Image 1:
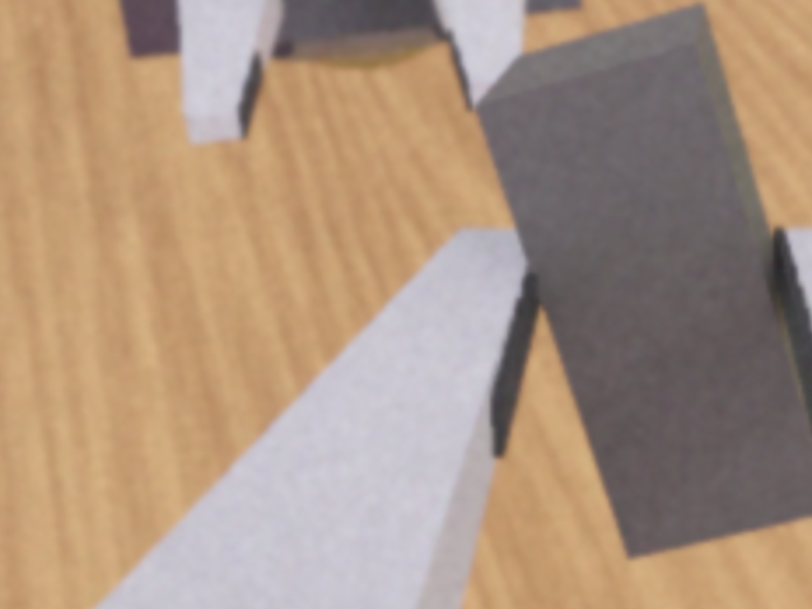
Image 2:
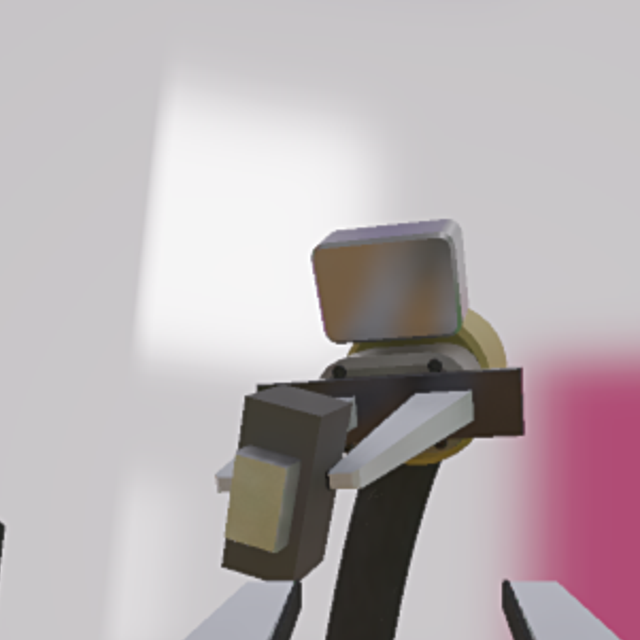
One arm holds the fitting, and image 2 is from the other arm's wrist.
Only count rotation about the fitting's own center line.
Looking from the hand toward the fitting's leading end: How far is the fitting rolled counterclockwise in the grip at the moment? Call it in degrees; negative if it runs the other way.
17
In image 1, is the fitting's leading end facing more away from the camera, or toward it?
away
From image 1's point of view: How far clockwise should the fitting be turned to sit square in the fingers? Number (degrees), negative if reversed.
17
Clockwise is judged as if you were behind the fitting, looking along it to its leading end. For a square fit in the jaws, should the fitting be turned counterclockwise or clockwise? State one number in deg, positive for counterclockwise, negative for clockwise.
-17
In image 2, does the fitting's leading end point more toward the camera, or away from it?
toward
